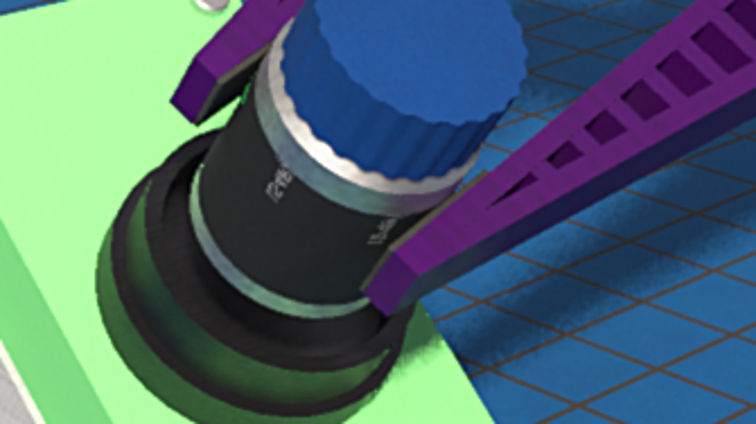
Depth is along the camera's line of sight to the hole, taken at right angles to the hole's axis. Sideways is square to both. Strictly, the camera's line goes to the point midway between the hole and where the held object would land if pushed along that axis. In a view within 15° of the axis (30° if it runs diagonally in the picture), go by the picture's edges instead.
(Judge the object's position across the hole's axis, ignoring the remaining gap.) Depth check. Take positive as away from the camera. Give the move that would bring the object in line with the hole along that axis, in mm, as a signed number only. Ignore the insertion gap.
+2

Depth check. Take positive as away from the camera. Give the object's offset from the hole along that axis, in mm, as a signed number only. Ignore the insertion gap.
-2

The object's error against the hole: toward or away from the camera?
Toward
